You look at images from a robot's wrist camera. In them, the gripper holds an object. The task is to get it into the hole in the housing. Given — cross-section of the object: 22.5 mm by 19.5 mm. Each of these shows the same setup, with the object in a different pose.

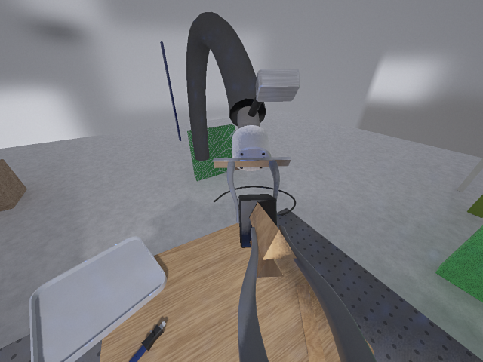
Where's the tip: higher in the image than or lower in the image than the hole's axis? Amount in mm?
0.0 mm

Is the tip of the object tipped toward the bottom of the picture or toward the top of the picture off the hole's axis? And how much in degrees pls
0°

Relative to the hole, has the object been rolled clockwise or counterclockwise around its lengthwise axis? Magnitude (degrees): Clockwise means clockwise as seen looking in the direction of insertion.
0°

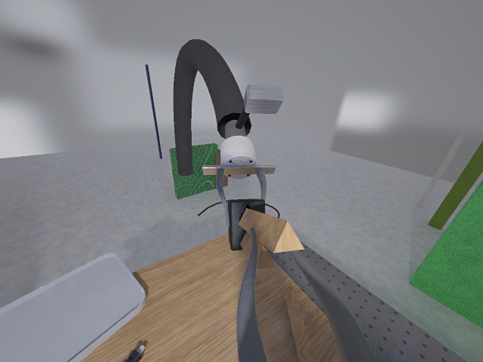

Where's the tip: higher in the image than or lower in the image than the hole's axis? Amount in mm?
lower, 4.6 mm

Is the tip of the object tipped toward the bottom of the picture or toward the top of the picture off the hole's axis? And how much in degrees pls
0°

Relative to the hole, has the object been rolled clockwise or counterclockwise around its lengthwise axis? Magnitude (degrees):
0°

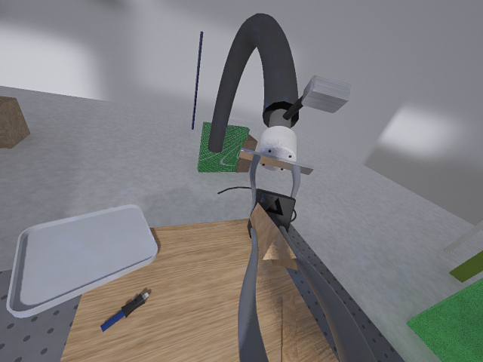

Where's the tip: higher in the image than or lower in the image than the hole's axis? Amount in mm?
lower, 4.7 mm

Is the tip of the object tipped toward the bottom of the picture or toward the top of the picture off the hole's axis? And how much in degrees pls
up, 1°

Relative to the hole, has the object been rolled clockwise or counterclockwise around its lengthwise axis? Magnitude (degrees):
counterclockwise, 16°

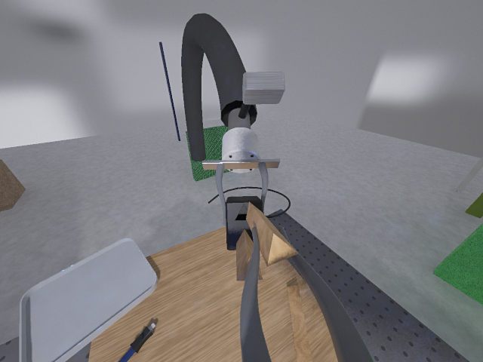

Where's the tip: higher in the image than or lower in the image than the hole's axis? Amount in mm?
higher, 5.0 mm

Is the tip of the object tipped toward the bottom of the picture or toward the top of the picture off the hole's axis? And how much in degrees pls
up, 2°

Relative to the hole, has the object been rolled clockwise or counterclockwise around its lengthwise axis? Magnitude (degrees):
counterclockwise, 19°

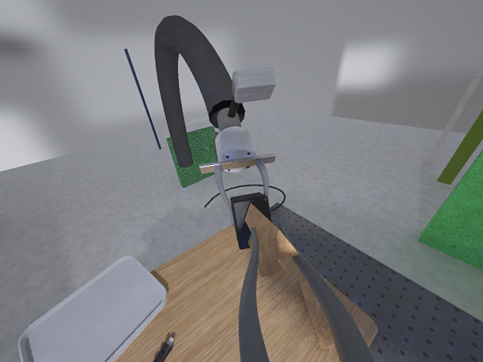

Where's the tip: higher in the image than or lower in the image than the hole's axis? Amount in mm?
lower, 0.3 mm

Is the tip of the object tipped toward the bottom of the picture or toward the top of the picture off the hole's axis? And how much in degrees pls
0°

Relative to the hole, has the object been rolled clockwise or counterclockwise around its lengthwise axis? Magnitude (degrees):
0°

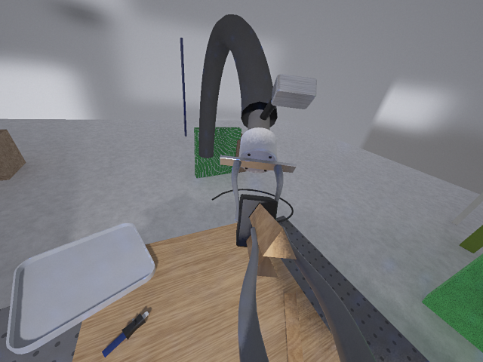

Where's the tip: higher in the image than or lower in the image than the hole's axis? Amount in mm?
lower, 0.1 mm

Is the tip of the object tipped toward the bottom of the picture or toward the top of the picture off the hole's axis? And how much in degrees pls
0°

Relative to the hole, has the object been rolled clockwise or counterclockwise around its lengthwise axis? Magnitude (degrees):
0°
